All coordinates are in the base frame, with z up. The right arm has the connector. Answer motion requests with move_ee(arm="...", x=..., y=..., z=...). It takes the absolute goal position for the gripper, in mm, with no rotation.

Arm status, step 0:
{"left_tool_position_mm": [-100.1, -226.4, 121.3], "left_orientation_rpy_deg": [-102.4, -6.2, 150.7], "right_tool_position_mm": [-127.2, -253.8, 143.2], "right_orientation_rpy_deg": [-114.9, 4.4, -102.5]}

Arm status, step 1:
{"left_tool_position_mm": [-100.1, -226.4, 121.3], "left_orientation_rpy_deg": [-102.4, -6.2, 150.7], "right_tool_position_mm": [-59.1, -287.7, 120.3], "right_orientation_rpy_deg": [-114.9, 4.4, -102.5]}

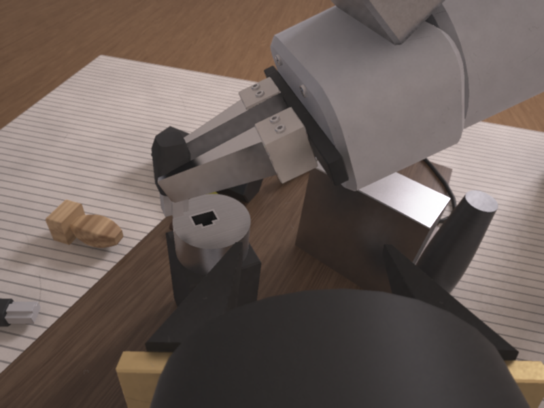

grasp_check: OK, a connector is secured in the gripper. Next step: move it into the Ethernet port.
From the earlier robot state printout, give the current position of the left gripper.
[-100.1, -226.4, 121.3]

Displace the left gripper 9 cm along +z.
move_ee(arm="left", x=-100.1, y=-226.4, z=211.3)

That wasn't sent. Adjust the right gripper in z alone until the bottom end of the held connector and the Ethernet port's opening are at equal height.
move_ee(arm="right", x=-59.1, y=-287.7, z=108.1)
